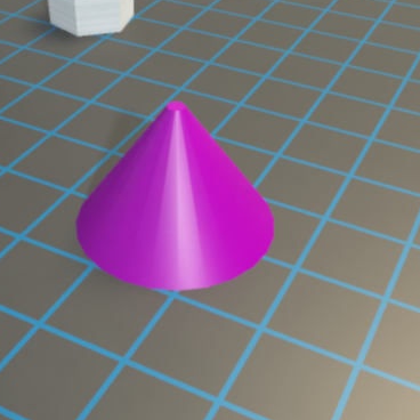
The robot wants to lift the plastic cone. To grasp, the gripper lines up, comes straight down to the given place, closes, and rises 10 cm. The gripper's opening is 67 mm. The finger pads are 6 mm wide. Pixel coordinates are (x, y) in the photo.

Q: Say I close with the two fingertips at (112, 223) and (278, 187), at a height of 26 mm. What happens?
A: A finger catches its edge, and pushes it aside.
